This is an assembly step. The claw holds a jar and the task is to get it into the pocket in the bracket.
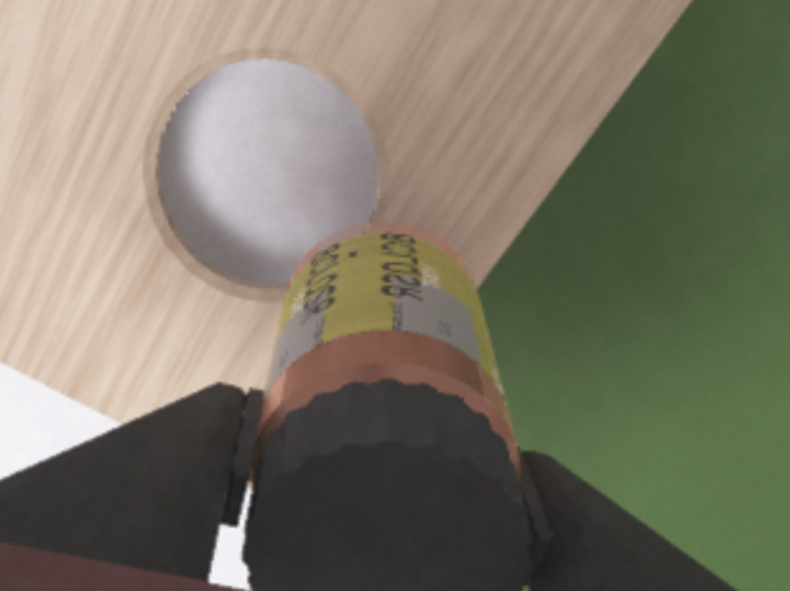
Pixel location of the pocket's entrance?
(267, 184)
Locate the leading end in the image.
(380, 311)
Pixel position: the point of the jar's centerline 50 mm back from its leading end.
(383, 491)
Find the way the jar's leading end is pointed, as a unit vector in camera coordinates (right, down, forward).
[0.05, -0.57, 0.82]
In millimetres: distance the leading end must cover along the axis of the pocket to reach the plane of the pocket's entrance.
Unclear from nearly end-on: probably 0 to 12 mm. A side view would help.
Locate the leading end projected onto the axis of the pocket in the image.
(263, 196)
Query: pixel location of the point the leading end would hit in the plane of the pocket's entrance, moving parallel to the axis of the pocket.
(378, 294)
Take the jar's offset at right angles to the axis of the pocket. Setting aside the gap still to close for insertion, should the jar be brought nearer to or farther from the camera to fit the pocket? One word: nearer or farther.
nearer
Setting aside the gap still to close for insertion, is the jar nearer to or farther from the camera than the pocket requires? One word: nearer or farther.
farther
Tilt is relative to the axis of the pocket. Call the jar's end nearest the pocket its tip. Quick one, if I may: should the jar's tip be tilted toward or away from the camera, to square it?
Away
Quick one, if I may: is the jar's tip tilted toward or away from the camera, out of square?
Toward
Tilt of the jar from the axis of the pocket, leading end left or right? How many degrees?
Right, 2 degrees
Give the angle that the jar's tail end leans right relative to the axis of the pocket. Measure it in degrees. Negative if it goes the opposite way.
-2
